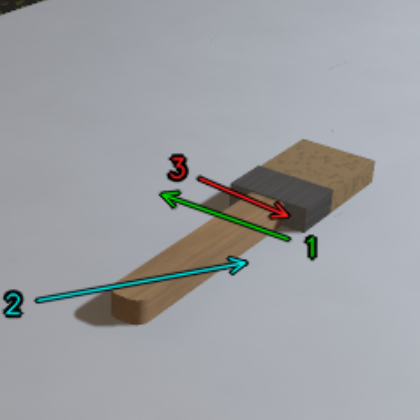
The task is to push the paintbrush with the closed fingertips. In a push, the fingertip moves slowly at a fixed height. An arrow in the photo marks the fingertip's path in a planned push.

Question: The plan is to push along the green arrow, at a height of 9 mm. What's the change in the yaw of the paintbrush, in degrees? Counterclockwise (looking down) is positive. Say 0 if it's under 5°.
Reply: -41
